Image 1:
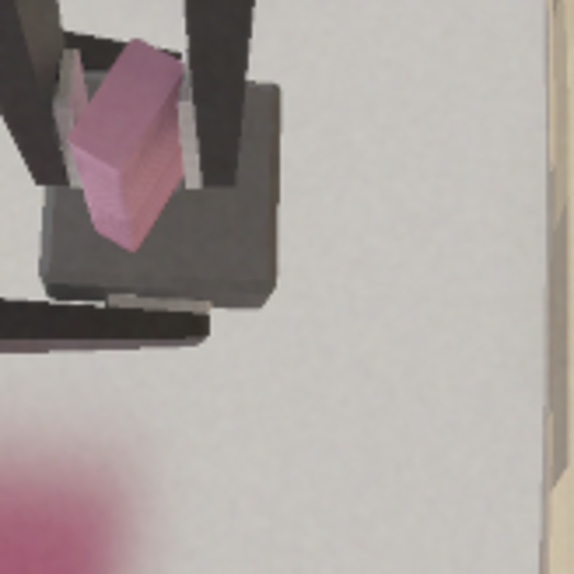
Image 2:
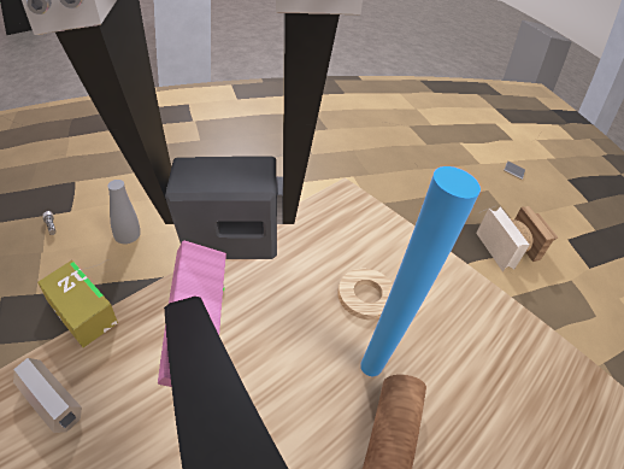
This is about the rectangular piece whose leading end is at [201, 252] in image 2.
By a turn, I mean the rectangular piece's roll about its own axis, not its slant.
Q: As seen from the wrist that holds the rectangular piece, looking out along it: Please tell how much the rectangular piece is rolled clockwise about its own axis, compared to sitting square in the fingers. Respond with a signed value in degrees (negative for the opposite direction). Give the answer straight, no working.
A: +28.8
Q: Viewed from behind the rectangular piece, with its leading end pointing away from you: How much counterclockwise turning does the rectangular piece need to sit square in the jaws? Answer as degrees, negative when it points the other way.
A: +28.8
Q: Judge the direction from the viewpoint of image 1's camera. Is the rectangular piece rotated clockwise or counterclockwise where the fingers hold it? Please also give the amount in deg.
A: 28.8° clockwise
